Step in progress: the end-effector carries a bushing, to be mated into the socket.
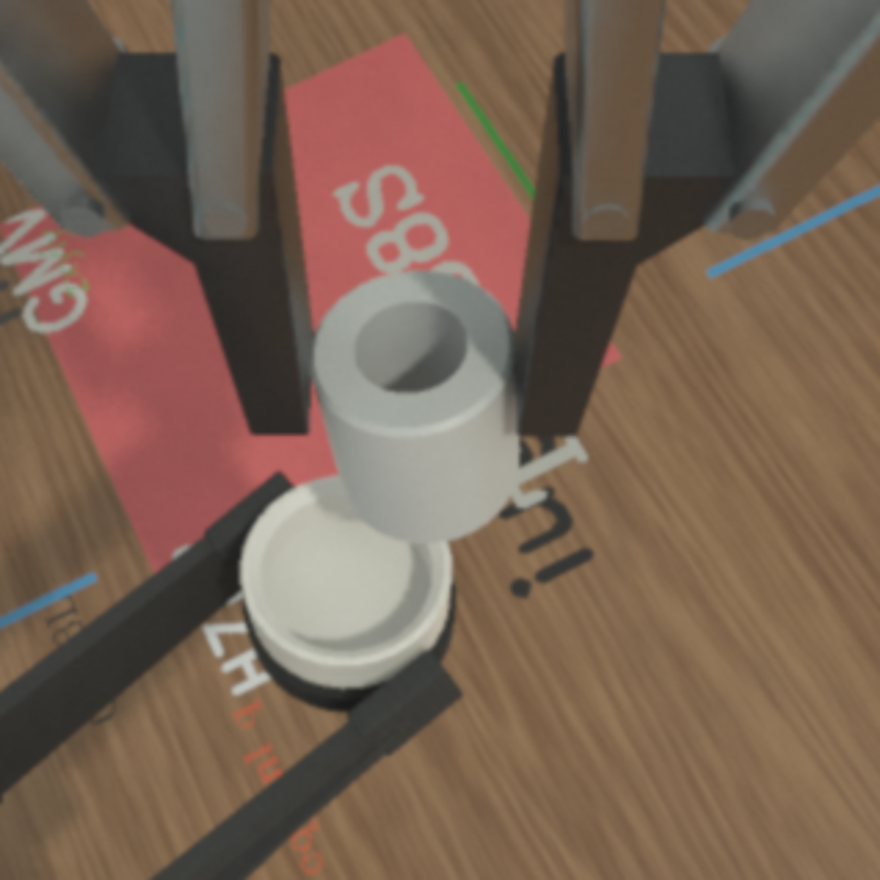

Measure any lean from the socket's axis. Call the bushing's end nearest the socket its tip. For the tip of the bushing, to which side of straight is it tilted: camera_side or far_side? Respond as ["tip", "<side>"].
["tip", "camera_side"]
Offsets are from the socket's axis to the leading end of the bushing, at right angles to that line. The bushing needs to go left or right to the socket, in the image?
Left
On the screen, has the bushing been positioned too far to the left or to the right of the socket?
It has been positioned too far to the right.
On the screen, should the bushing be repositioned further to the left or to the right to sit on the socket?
It should be repositioned further to the left.
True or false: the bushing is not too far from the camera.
False
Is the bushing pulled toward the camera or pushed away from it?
pushed
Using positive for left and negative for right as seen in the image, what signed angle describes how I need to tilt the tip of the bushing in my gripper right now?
6°
